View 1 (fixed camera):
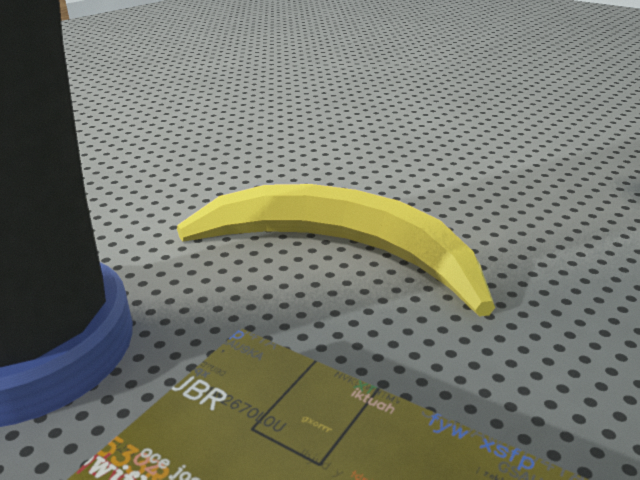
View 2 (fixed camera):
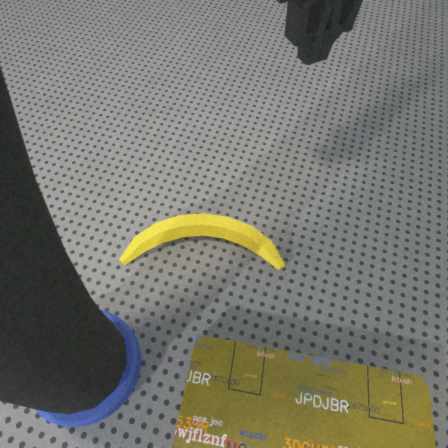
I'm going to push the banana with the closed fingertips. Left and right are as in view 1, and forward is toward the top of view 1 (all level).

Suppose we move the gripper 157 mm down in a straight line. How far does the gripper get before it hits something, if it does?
About 150 mm
